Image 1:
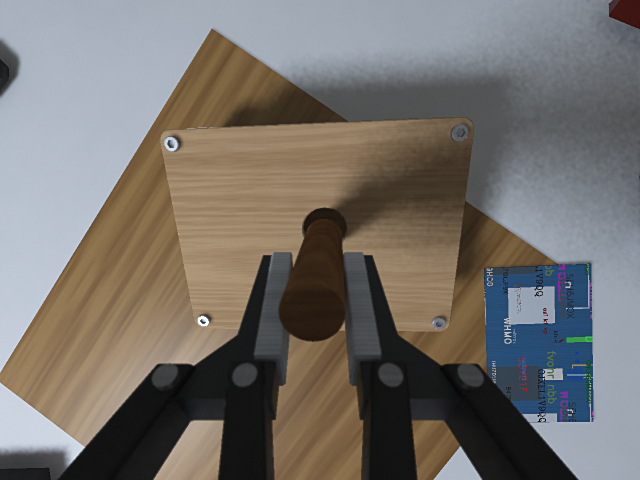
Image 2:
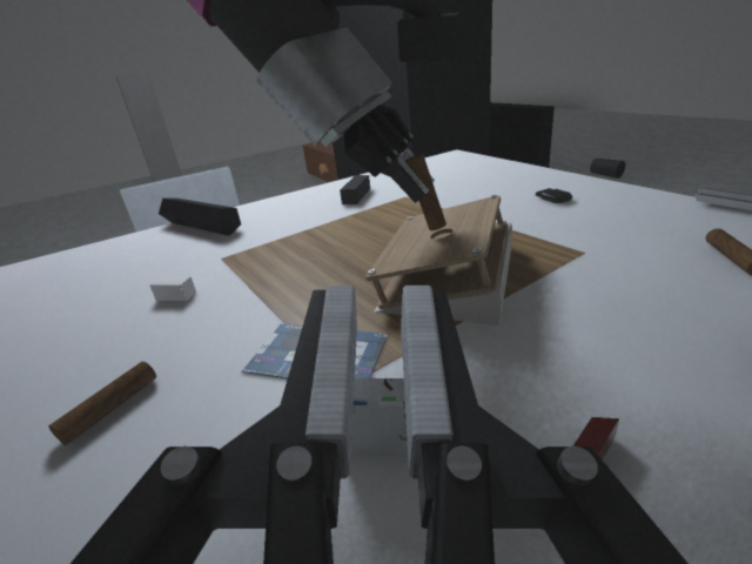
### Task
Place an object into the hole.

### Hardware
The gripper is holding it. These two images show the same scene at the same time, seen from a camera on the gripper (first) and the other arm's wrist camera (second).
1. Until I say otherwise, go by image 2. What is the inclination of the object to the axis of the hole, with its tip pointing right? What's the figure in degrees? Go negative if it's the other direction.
0
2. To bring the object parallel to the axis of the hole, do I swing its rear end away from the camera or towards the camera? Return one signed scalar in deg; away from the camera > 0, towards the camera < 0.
0
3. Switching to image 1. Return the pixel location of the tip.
(324, 236)
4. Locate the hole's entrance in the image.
(324, 229)
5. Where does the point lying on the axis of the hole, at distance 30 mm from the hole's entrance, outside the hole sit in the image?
(319, 253)
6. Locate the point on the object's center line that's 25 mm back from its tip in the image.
(320, 258)
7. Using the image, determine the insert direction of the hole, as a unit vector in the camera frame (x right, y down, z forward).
[0.07, -0.32, 0.95]
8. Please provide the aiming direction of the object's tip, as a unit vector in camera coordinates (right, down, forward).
[0.07, -0.32, 0.95]
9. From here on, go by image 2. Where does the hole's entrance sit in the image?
(441, 233)
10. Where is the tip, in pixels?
(437, 226)
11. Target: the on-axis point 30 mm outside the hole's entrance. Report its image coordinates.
(429, 198)
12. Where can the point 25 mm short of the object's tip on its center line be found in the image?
(427, 197)
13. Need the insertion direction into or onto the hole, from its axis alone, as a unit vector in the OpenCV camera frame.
[0.35, 0.86, 0.37]
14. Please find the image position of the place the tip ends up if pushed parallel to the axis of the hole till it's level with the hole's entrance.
(440, 233)
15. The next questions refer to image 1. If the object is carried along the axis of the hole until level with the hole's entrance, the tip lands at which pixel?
(324, 232)
